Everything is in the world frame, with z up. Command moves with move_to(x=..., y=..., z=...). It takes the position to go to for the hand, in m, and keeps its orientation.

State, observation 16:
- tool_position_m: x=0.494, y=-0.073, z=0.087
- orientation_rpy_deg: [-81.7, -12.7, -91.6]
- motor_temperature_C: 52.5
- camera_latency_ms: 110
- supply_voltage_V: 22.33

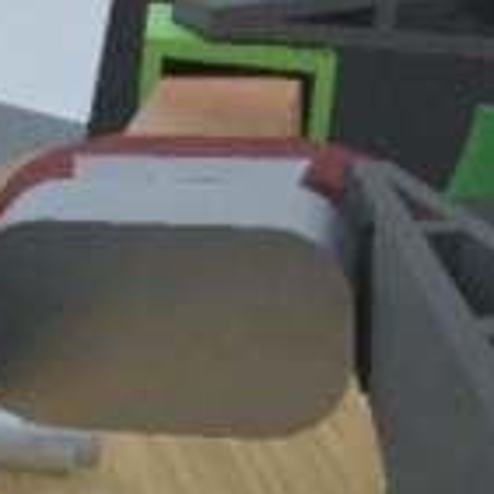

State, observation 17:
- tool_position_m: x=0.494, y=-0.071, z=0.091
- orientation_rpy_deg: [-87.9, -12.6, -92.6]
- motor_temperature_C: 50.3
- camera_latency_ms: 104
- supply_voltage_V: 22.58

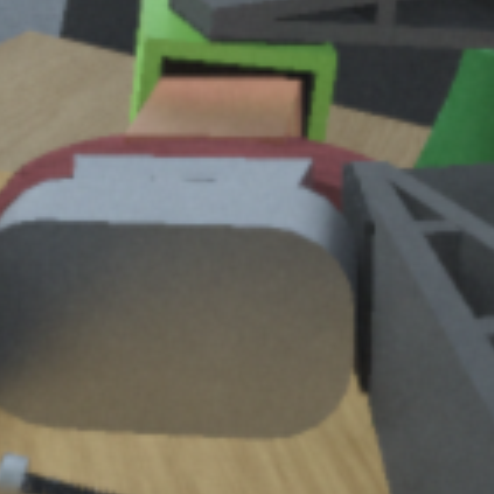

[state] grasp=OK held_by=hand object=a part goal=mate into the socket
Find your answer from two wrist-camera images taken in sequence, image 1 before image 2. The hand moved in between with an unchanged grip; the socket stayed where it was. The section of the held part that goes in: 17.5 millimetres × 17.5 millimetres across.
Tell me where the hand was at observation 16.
x=0.494, y=-0.073, z=0.087

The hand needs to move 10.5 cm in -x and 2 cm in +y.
move_to(x=0.389, y=-0.051, z=0.091)
